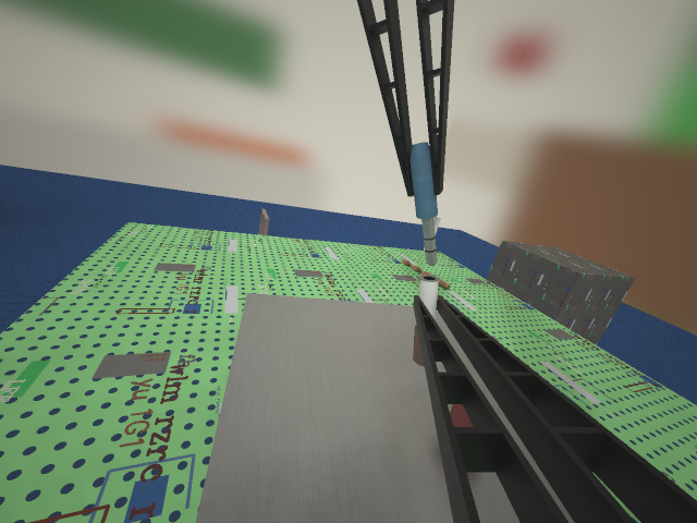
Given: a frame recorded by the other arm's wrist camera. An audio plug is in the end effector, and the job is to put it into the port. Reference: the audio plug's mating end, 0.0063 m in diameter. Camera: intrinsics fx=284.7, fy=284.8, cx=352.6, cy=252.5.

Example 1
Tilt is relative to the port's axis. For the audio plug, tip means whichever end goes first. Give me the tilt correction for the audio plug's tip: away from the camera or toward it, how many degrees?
Toward the camera, 12°
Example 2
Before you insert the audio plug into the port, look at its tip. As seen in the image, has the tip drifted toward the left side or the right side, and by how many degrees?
The right side, 8 degrees
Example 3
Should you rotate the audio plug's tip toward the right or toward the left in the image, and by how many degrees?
Toward the left, 8°
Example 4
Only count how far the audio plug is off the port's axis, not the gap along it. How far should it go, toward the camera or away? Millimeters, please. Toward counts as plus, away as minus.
+5 mm
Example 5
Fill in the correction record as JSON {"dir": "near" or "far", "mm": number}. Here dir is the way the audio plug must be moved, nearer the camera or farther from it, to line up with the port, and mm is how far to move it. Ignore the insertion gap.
{"dir": "near", "mm": 5}
